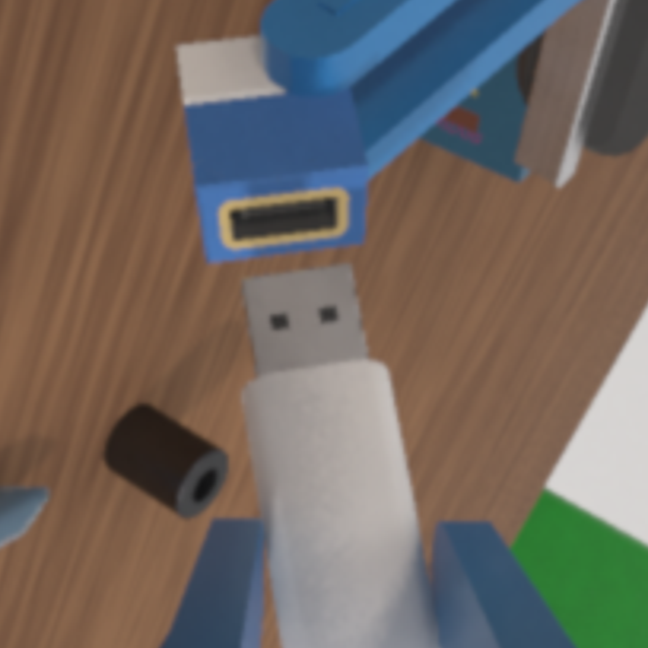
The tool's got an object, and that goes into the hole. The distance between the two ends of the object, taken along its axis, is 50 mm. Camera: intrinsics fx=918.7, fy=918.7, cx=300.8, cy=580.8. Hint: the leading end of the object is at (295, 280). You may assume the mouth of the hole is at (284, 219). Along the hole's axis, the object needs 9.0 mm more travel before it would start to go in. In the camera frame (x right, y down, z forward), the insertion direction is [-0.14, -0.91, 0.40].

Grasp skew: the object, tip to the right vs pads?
no

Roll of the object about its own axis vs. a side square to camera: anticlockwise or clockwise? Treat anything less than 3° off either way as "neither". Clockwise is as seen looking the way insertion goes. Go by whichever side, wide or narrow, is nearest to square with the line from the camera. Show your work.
Across its tip, its midline runs from (241, 288) to (349, 272)
Square to the camera, that would run from (241, 291) to (349, 270)
So it's rolled about 6° clockwise
=> clockwise

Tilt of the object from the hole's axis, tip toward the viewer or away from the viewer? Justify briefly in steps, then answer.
Tip at (295, 280)
30 mm back along its center line: (342, 542)
If it were straight, that would be at (338, 520)
The difference has a component of 28.5 px away from the viewer
At about 4.4 px/mm, that's 28.5 / 4.4 = 6.5 mm
Its back end leans asin(6.5 / 30) = 13° that way, so its tip points toward the viewer
=> toward

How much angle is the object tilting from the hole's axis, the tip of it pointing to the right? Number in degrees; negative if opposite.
0

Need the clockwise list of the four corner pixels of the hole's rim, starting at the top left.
(228, 209), (338, 195), (337, 228), (232, 241)

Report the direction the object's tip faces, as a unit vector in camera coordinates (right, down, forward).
[-0.16, -0.97, 0.19]

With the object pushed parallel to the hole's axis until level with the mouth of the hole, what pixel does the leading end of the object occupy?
(284, 219)
